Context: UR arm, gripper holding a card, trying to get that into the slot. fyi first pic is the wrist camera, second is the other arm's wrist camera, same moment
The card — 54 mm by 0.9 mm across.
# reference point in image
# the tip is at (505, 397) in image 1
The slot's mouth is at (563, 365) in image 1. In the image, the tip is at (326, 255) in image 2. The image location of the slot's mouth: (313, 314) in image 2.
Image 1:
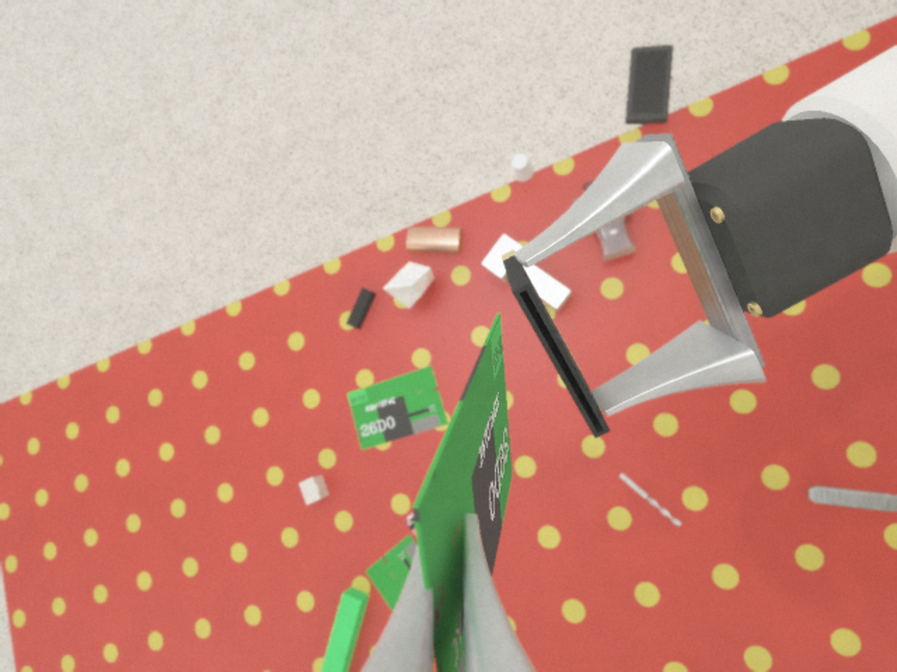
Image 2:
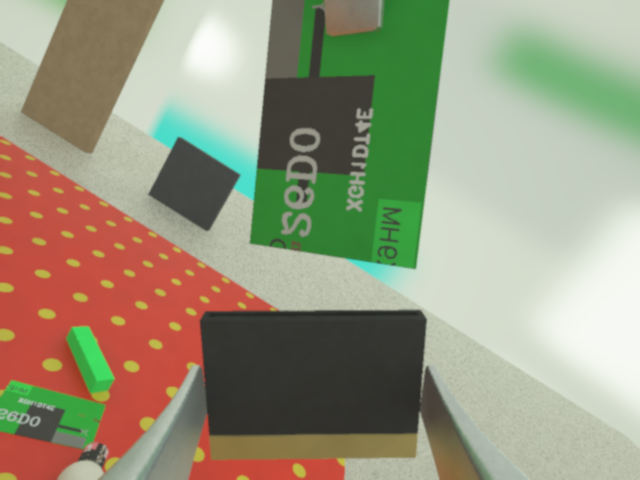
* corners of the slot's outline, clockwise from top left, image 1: (519, 293), (526, 290), (603, 429), (597, 432)
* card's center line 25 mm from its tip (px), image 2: (334, 173)
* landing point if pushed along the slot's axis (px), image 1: (502, 382)
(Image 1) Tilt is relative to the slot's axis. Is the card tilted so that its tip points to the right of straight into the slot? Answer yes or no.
yes
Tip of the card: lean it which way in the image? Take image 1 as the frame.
Left
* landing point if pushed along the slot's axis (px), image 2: (325, 286)
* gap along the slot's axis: 10.0 mm
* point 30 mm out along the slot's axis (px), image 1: (584, 413)
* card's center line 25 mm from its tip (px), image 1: (492, 442)
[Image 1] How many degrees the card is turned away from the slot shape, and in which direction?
24.1° clockwise
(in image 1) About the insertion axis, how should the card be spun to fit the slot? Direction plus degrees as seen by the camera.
CCW 24.1°
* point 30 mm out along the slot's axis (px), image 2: (313, 201)
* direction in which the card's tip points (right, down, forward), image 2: [-0.10, 0.99, 0.07]
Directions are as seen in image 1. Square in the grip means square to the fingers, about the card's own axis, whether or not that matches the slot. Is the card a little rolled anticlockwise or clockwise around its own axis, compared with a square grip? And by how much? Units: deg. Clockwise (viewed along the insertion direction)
anticlockwise, 6.3°
